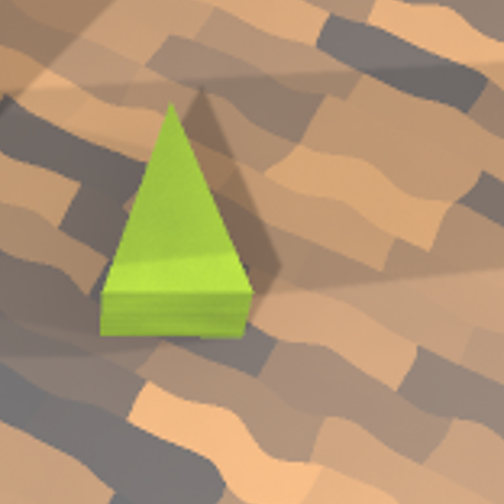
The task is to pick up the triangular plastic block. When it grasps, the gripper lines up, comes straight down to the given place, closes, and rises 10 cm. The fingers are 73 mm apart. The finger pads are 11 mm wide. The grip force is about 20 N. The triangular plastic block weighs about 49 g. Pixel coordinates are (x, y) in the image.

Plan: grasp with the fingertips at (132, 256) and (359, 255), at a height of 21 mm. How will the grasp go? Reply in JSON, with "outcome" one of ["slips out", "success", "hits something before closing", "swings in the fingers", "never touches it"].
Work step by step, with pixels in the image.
Way in: a finger hits the triangular plastic block at (132, 225).
Answer: {"outcome": "hits something before closing"}
